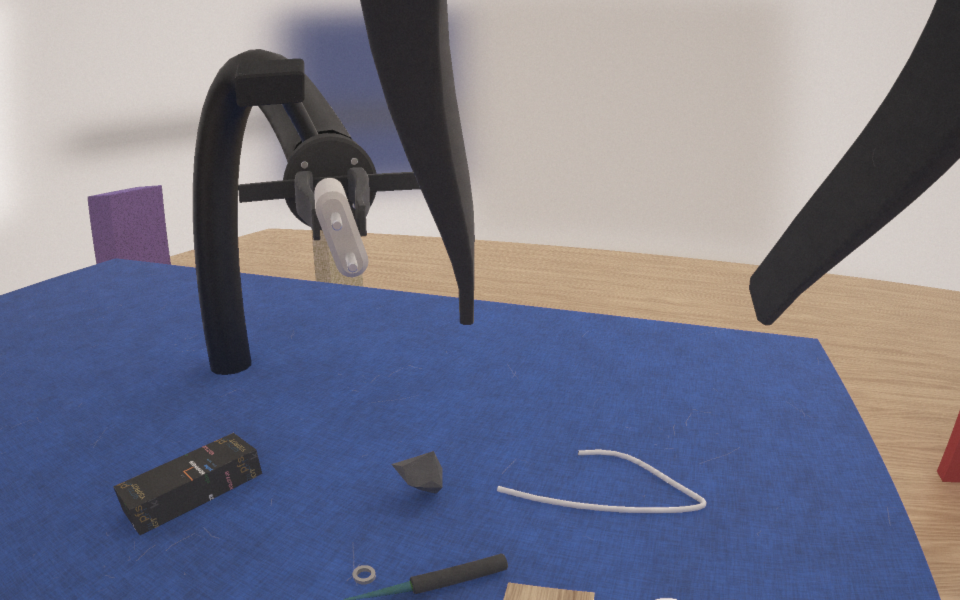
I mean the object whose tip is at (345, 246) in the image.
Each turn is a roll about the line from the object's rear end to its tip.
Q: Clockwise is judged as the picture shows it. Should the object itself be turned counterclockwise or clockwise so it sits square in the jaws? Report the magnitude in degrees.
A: Clockwise, 16 degrees

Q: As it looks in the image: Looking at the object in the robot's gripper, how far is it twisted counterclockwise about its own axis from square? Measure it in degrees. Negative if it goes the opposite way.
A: 16

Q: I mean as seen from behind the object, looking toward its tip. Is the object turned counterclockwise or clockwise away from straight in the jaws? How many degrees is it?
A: Clockwise, 16 degrees
